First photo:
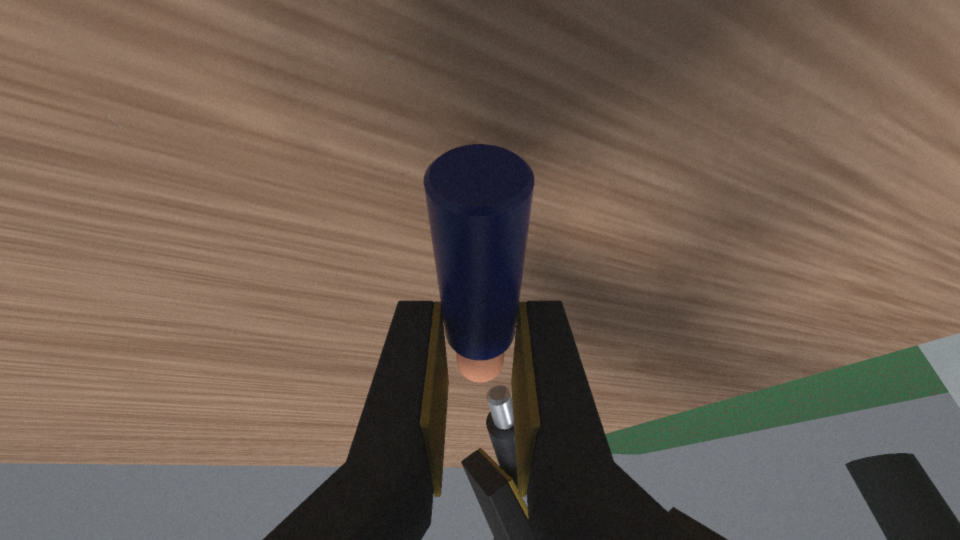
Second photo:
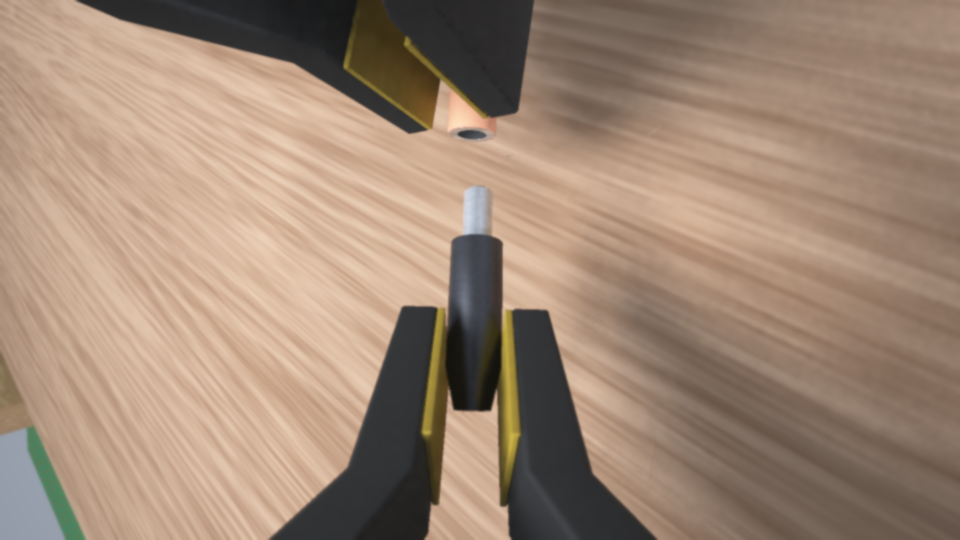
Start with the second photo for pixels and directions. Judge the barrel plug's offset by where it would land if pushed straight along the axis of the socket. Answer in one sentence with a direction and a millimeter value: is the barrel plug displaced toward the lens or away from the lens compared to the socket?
It is displaced 4 mm toward the lens.
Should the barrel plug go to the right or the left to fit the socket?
It should go to the left.
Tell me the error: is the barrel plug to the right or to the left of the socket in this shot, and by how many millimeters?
To the right, 2 millimeters
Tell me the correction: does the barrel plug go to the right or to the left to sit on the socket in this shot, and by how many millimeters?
To the left, 2 millimeters
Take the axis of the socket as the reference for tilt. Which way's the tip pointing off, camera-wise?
Away from the camera.
